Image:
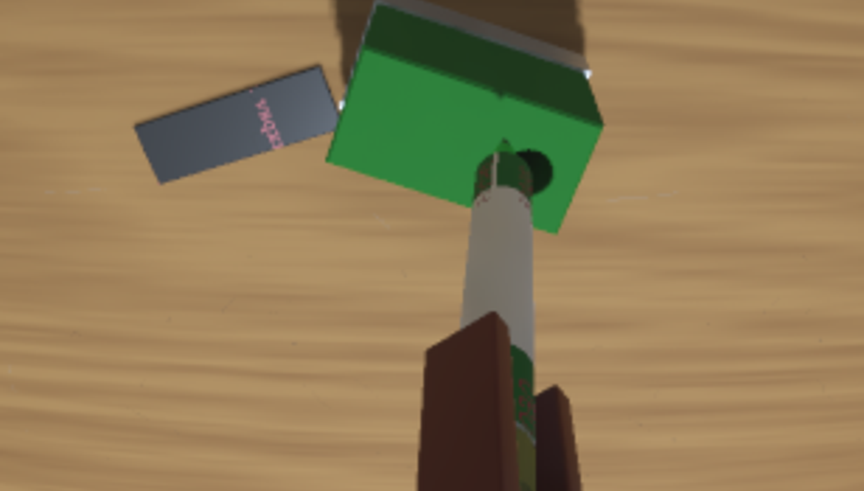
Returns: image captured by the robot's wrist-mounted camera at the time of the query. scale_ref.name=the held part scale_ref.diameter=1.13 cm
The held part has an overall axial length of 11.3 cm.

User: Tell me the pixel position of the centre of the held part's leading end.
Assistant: (504, 140)
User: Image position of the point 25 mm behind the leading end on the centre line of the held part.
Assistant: (502, 190)
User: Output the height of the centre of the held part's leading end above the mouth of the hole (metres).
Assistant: 0.0105
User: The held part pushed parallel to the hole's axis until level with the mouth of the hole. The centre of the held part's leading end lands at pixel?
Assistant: (503, 123)
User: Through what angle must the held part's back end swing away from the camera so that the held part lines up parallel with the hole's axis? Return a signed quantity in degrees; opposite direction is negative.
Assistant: 0
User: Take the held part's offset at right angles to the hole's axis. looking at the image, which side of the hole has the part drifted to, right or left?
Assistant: left
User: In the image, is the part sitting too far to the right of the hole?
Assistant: No
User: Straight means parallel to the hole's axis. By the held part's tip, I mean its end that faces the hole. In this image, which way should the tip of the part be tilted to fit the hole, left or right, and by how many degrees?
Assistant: Left, 3 degrees
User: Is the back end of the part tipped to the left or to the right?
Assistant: left
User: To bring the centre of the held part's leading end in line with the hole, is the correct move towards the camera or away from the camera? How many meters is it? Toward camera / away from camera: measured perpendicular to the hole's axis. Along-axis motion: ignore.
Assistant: 0.0131 m away
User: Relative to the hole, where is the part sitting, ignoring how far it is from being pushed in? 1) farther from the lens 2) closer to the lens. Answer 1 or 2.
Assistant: 2
